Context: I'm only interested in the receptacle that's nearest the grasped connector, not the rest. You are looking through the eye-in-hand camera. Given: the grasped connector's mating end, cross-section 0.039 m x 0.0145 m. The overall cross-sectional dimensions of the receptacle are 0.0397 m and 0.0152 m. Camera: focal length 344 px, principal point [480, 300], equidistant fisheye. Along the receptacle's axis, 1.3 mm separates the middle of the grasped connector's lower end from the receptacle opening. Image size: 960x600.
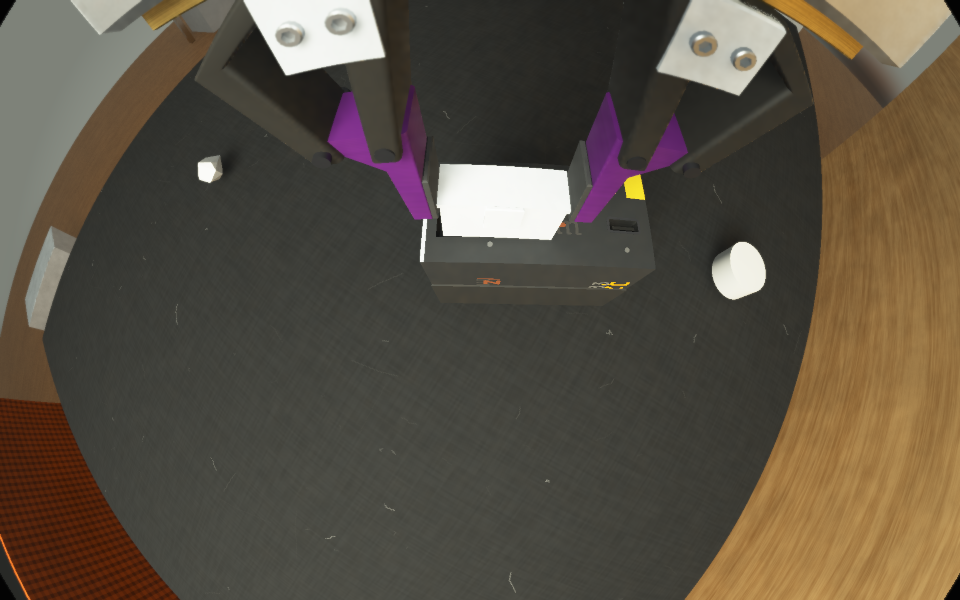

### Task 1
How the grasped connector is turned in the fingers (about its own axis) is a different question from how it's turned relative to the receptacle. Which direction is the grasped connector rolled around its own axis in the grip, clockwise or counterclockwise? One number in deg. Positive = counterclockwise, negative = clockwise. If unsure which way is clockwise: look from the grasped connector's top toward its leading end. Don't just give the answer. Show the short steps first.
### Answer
Across its leading end, its midline runs from [444, 218] to [549, 222]
Square in the fingers, that would run from [444, 218] to [549, 222]
So it's rolled about 0°
So: 0
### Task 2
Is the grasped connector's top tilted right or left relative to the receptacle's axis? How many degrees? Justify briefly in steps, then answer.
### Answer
Leading end at [497, 219]
20 mm back along its center line: [503, 191]
If it were straight, that would be at [500, 192]
The difference has a component of 3.5 px right
At about 3.19 px/mm, that's 3.5 / 3.19 = 1.1 mm
Its top leans asin(1.1 / 20) = 3° that way, so its leading end points left
So: right, 3 degrees
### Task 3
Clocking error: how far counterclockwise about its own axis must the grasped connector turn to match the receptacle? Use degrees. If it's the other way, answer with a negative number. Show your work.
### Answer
Across its leading end, its midline runs from [444, 218] to [549, 222]
Matched to the receptacle, that would run from [444, 217] to [549, 222]
So it's rolled about 0°
So: 0
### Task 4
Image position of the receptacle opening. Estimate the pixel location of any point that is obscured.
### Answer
[490, 218]
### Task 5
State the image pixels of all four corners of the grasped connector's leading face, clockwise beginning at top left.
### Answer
[445, 201], [548, 205], [550, 240], [443, 236]
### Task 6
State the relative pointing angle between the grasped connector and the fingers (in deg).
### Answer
3 degrees
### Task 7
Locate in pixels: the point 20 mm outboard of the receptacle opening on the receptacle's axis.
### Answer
[491, 191]
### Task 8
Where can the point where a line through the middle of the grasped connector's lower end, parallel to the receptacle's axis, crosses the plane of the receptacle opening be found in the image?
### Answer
[497, 221]
